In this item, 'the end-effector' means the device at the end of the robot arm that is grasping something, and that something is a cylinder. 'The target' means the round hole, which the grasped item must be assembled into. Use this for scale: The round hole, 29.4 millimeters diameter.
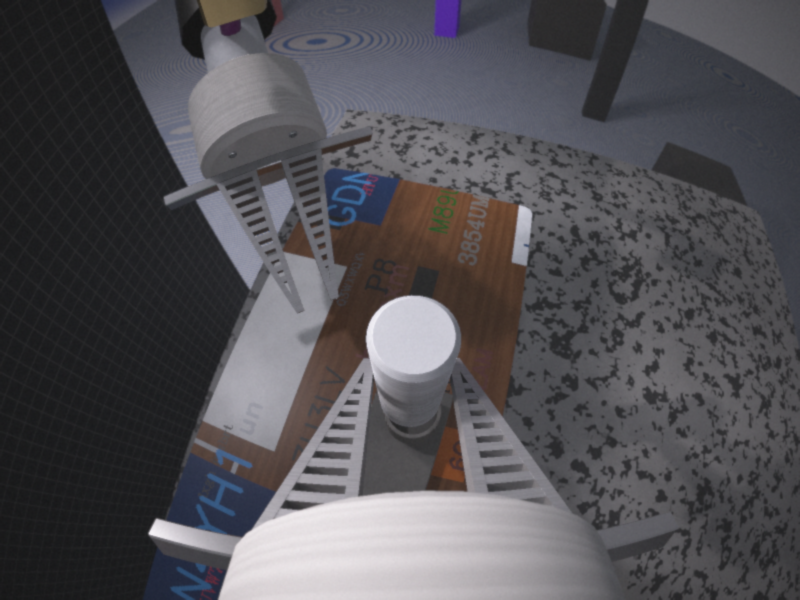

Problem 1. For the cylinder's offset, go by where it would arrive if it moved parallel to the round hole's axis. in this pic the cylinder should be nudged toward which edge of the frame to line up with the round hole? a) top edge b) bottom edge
a
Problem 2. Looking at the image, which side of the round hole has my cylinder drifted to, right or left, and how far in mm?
Left, 2 mm
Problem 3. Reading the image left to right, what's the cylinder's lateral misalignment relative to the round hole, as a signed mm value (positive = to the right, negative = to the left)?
-2 mm
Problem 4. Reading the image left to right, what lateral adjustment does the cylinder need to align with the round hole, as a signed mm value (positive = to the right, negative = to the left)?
+2 mm
